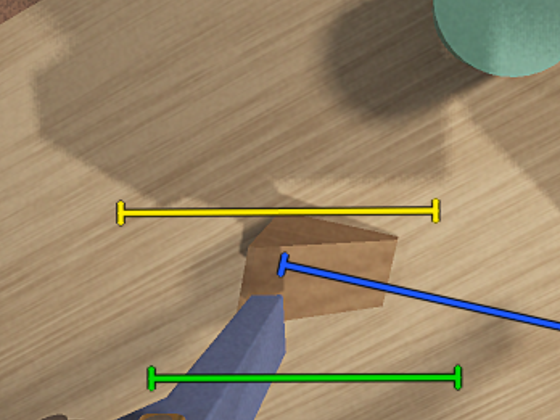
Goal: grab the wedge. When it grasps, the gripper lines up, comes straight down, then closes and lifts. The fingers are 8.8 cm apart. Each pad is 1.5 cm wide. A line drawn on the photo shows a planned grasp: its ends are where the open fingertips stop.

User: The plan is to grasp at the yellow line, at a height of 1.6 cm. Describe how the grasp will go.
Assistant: A finger catches its edge, and pushes it aside.
